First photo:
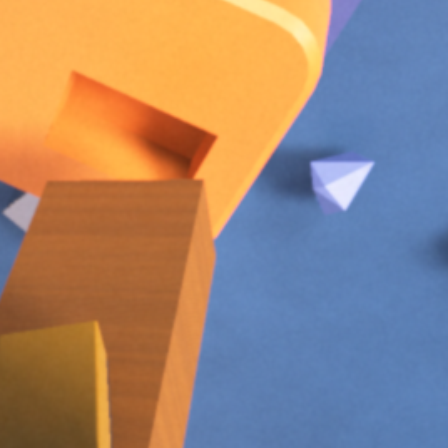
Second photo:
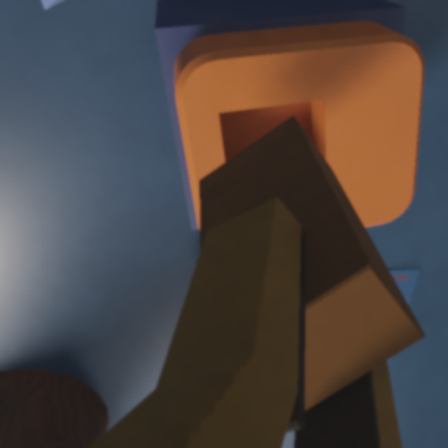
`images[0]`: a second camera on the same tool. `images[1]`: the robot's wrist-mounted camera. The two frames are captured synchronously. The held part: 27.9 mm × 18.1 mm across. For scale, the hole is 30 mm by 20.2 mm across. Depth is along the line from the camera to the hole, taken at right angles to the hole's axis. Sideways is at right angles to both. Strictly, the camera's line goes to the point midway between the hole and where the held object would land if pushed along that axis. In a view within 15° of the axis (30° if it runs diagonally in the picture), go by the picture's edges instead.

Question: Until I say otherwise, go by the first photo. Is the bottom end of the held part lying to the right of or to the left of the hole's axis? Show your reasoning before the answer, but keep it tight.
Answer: Tip at [132, 216], hole at [127, 140]
Gap along the axis ≈ 19.1 mm
Pushed straight in, it lands at [156, 153]
Its miss has a component of 31.5 px right
Scale that way ≈ 5.15 px/mm
Offset = 31.5 / 5.15 = 6.1 mm
Answer: right

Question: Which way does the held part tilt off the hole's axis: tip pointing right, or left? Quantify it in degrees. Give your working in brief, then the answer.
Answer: Tip at [132, 216]
20 mm back along its center line: [109, 300]
If it were straight, that would be at [103, 297]
The difference has a component of 6.7 px right
At about 6.18 px/mm, that's 6.7 / 6.18 = 1.1 mm
Its rear end leans asin(1.1 / 20) = 3° that way, so its tip points left
Answer: 3 degrees left

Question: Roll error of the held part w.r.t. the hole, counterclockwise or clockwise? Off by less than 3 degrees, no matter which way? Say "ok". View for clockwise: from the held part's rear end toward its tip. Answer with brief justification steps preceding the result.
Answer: Across its tip, its midline runs from [59, 216] to [210, 217]
Matched to the hole, that would run from [60, 187] to [204, 246]
So it's rolled about 30° counterclockwise
Answer: counterclockwise

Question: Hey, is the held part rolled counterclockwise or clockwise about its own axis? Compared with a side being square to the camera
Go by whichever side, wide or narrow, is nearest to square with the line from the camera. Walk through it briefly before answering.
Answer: Across its tip, its midline runs from [59, 216] to [210, 217]
Square to the camera, that would run from [57, 195] to [208, 238]
So it's rolled about 21° counterclockwise
Answer: counterclockwise

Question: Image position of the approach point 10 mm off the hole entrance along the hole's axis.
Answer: [113, 172]

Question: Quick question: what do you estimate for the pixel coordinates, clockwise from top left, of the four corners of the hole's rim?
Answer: [72, 69], [218, 135], [177, 206], [42, 145]

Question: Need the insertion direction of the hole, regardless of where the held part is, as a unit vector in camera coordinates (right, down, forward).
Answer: [0.30, -0.64, 0.71]

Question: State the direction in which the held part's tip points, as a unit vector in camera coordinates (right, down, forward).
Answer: [0.25, -0.66, 0.71]

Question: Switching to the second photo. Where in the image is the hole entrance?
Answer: [275, 139]

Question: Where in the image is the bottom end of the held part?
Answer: [267, 173]

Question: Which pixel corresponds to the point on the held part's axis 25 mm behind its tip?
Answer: [283, 229]

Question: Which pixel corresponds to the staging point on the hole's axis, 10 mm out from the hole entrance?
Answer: [283, 154]

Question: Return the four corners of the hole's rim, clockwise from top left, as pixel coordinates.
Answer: [218, 113], [325, 99], [326, 163], [227, 178]

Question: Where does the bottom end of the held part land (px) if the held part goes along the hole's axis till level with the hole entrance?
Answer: [254, 143]
